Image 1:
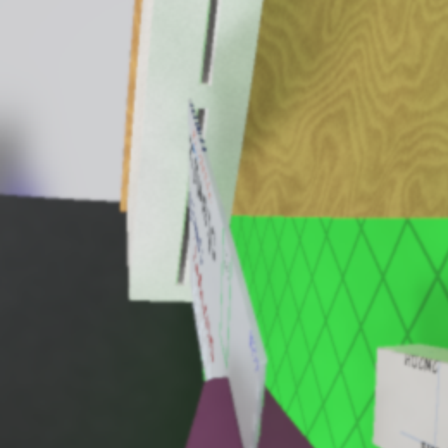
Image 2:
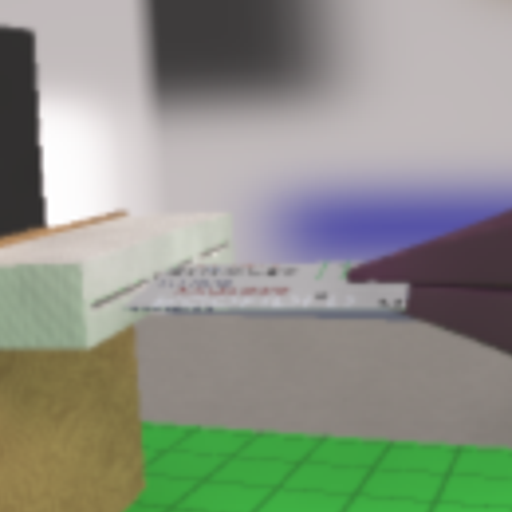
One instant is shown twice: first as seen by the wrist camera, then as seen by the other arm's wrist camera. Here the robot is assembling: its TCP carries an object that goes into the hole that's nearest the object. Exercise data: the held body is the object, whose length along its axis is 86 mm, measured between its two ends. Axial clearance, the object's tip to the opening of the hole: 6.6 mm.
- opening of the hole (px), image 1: (190, 204)
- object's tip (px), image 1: (190, 197)
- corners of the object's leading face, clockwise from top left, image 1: (187, 103), (191, 103), (192, 276), (189, 276)
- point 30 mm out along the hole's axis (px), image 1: (203, 270)
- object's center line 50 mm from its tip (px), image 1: (217, 328)
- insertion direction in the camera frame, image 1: [-0.08, -0.39, 0.92]
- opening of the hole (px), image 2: (123, 293)
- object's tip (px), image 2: (147, 286)
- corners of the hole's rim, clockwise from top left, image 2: (92, 304), (148, 278), (148, 283), (93, 310)
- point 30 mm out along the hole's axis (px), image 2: (211, 292)
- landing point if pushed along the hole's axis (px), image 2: (128, 286)
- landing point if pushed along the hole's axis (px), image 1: (188, 184)
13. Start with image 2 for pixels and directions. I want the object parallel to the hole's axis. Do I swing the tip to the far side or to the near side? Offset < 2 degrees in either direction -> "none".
none
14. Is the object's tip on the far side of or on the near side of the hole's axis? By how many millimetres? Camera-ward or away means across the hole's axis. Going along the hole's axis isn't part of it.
far side, 6 mm
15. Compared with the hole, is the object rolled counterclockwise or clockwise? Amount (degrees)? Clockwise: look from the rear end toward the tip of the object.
counterclockwise, 7 degrees
